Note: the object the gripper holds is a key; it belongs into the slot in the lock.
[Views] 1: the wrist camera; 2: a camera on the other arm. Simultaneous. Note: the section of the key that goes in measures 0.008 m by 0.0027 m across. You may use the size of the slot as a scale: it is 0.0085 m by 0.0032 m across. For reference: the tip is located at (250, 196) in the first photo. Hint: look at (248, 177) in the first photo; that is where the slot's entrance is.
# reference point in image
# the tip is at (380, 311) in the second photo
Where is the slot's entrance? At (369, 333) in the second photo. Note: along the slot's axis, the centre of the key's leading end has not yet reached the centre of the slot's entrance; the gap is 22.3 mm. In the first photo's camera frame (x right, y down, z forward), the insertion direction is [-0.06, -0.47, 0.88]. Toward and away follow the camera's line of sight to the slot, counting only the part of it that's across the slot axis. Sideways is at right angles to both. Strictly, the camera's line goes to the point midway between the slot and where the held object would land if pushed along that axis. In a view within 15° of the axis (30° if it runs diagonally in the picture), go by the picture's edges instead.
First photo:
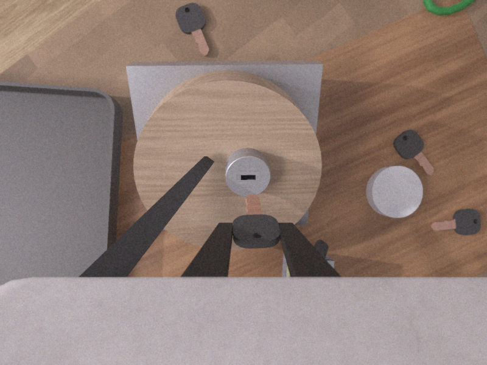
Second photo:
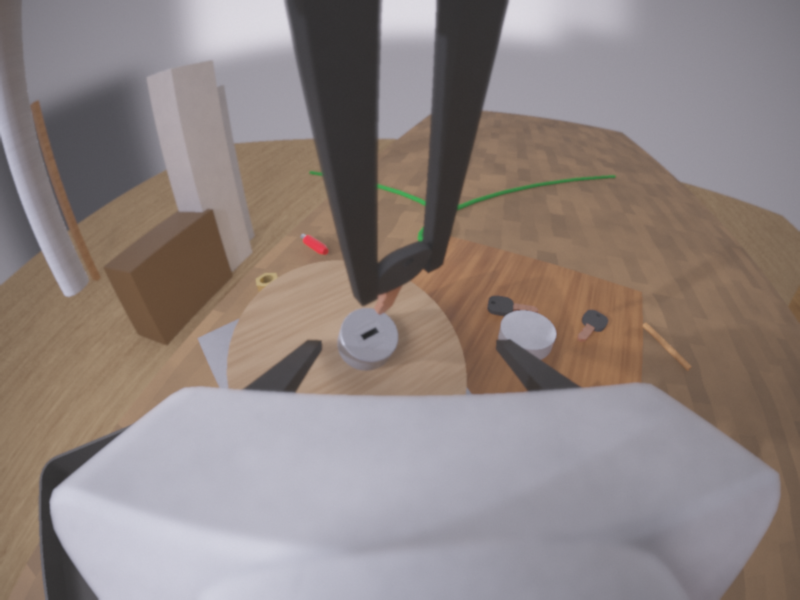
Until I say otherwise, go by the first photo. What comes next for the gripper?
It's lined up and straight, so slide it straight in.
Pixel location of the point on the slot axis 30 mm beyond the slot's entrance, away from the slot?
(252, 204)
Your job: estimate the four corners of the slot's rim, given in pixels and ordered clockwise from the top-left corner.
(240, 175), (255, 174), (255, 179), (240, 180)
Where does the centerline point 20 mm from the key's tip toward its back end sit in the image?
(254, 217)
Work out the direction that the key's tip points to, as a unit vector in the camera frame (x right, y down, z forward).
[-0.06, -0.47, 0.88]
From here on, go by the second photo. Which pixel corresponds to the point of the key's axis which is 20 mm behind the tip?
(392, 285)
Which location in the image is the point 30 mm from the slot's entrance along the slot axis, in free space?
(384, 301)
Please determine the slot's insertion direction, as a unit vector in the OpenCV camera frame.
[-0.26, 0.48, 0.84]
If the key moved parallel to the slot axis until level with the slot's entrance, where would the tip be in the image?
(369, 333)
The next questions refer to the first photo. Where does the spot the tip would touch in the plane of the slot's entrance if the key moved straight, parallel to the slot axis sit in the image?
(248, 177)
